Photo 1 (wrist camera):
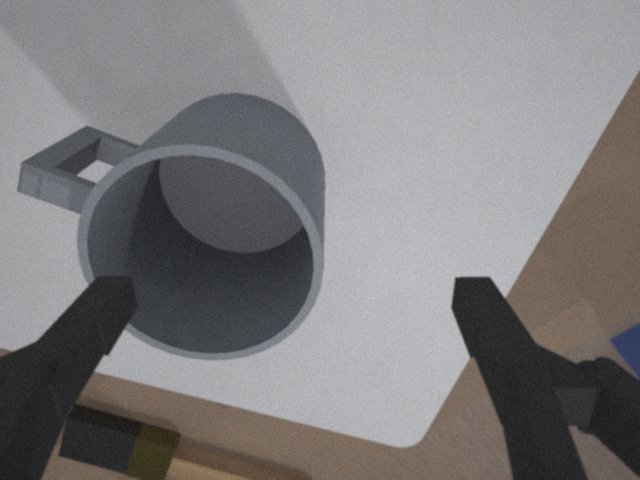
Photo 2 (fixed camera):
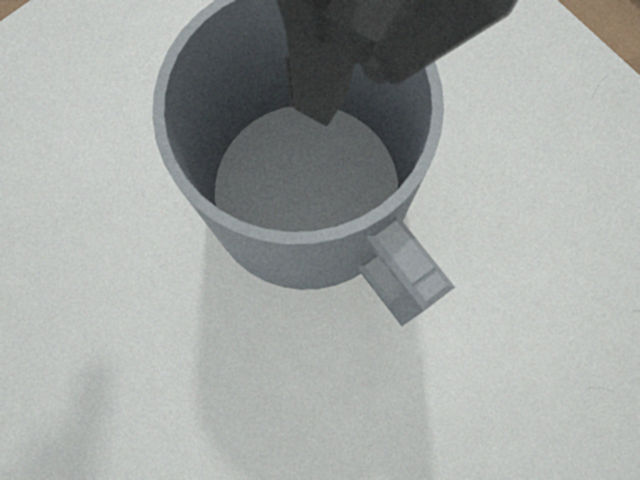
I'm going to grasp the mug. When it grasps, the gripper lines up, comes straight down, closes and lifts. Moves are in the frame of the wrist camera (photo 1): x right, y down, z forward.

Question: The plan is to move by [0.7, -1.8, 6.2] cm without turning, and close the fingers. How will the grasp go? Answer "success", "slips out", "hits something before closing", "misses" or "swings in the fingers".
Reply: success

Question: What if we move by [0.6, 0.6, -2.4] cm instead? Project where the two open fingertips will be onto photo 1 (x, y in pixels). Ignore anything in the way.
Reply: [124, 329] and [507, 330]

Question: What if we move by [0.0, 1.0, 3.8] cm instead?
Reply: [174, 309] and [424, 309]
